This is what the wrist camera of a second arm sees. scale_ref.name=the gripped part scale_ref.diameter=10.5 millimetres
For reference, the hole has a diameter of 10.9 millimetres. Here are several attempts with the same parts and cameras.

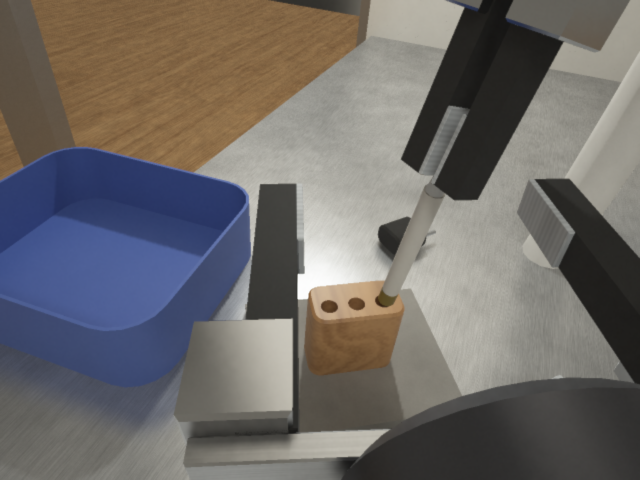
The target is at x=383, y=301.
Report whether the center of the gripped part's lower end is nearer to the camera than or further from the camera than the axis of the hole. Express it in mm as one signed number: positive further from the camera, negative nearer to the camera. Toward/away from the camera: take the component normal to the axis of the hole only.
-8
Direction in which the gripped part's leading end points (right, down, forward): [-0.15, 0.67, 0.73]
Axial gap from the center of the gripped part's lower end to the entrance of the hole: 9 mm

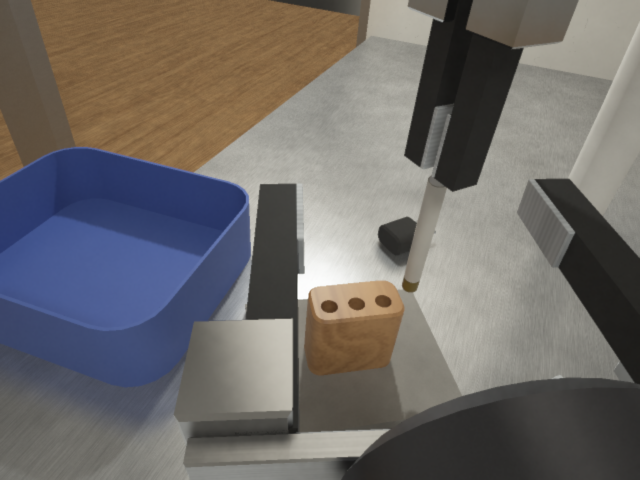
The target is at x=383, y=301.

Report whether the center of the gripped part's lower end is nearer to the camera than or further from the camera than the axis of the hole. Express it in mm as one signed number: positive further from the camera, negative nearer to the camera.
+15
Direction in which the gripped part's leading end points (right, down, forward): [-0.02, 0.68, 0.73]
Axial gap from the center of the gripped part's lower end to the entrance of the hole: 3 mm

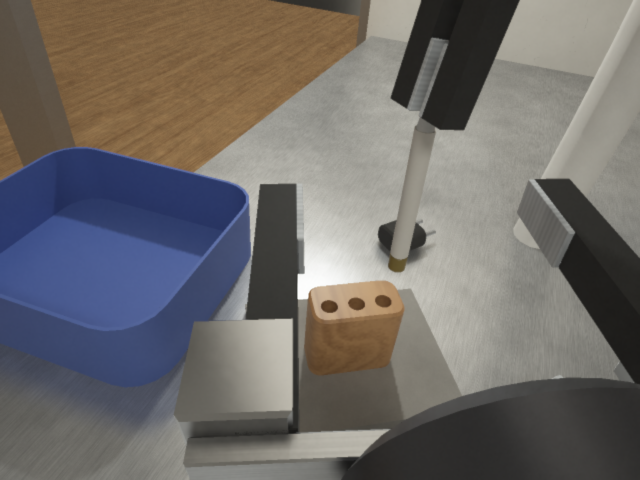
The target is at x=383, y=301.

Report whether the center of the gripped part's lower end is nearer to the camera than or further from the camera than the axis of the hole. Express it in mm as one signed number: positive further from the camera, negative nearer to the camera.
+2
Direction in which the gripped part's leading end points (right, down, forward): [-0.05, 0.79, 0.62]
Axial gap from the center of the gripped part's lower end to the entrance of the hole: 28 mm

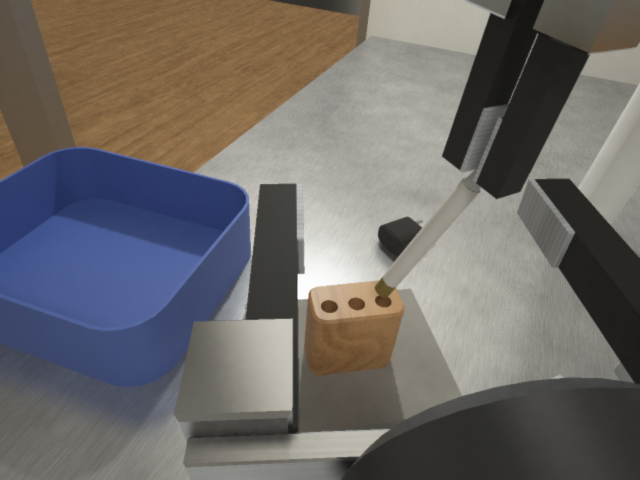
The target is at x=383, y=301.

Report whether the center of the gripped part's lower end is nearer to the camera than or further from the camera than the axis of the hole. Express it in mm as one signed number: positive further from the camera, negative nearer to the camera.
-5
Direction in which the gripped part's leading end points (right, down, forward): [-0.40, 0.65, 0.65]
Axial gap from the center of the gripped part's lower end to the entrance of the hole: 13 mm

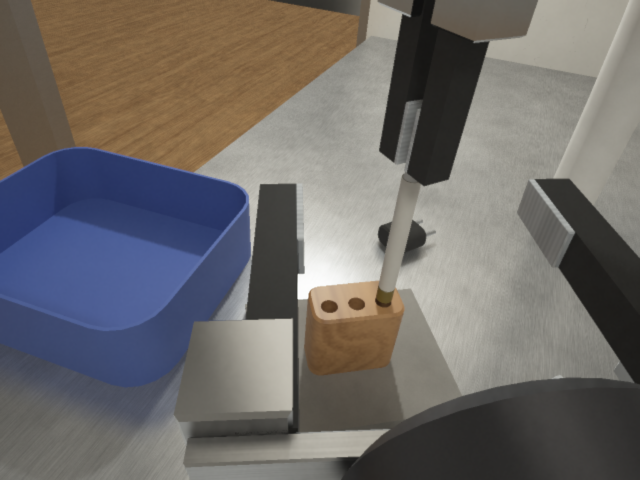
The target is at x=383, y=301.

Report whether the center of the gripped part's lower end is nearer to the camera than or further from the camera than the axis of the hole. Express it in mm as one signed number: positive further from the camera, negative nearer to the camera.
0
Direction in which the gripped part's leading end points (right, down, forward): [-0.07, 0.77, 0.63]
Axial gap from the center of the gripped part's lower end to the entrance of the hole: 3 mm
